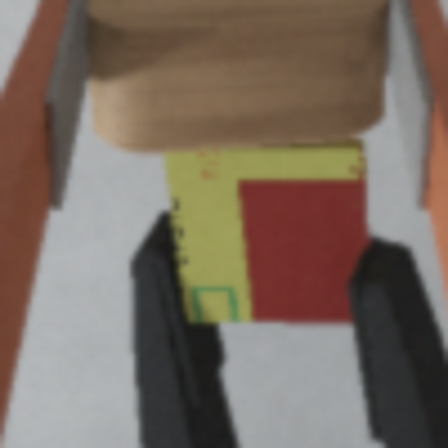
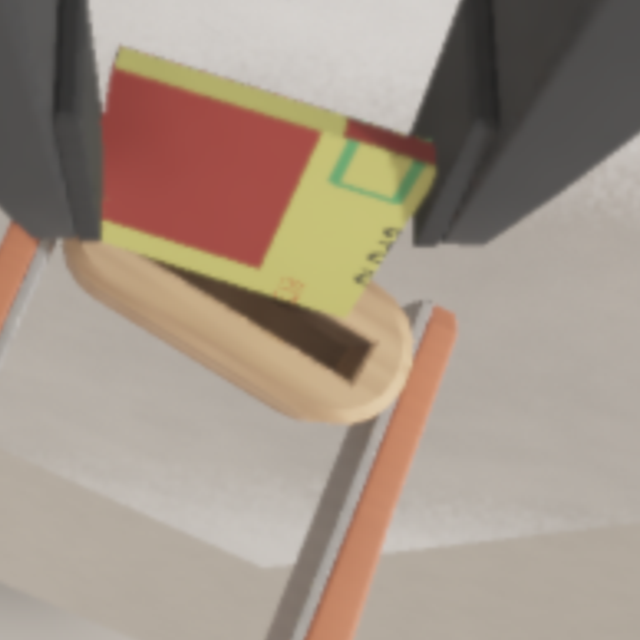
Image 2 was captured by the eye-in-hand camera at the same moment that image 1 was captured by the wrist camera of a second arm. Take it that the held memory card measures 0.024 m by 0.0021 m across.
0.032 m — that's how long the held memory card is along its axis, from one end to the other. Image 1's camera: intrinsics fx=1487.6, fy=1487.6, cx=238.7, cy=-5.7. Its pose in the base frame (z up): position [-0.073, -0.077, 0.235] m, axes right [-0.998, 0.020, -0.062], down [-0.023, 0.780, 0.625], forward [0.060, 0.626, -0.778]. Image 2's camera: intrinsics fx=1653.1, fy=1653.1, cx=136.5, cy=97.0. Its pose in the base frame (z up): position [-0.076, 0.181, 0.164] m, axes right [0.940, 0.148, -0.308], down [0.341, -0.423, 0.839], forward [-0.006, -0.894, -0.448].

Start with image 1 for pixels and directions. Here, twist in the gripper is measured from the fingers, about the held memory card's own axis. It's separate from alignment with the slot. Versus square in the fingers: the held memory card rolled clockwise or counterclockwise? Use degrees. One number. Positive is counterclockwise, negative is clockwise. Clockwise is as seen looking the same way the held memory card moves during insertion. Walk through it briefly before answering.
Across its leading end, its midline runs from (162, 142) to (365, 143)
Square in the fingers, that would run from (169, 124) to (361, 162)
So it's rolled about 15° clockwise
Answer: -15
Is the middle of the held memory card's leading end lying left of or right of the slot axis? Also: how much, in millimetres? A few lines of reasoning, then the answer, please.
Leading end at (263, 143), slot at (241, 125)
Gap along the axis ≈ 2.6 mm
Pushed straight in, it lands at (263, 123)
Its miss has a component of 21.6 px right
Scale that way ≈ 8.56 px/mm
Offset = 21.6 / 8.56 = 2.5 mm
Answer: 2.5 mm right
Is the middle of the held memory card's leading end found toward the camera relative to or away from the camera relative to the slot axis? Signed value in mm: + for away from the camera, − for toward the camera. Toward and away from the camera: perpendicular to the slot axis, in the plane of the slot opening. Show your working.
Leading end at (263, 143), slot at (241, 125)
Gap along the axis ≈ 2.6 mm
Pushed straight in, it lands at (263, 123)
Its miss has a component of 2.1 px away from the camera
Scale that way ≈ 4.04 px/mm
Offset = 2.1 / 4.04 = 0.5 mm
Answer: +0.5
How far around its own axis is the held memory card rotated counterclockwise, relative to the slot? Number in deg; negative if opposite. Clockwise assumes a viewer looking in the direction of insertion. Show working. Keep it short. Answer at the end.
Across its leading end, its midline runs from (162, 142) to (365, 143)
Matched to the slot, that would run from (162, 159) to (363, 127)
So it's rolled about 13° counterclockwise
Answer: +13
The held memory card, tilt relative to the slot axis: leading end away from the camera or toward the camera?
Toward
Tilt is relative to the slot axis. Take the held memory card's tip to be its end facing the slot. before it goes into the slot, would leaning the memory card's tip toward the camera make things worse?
yes
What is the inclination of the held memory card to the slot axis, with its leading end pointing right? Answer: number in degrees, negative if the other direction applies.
-4
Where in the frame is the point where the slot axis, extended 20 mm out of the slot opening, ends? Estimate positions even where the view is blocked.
(241, 270)
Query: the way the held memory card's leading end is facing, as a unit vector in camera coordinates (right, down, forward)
[-0.08, -0.78, -0.62]
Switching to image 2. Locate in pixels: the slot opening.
(236, 285)
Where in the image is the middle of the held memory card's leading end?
(215, 266)
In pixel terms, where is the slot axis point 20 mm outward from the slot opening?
(267, 267)
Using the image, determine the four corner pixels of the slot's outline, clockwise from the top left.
(123, 189), (373, 342), (351, 382), (100, 228)
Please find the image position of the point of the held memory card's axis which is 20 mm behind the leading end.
(251, 174)
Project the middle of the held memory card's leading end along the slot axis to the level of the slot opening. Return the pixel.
(212, 269)
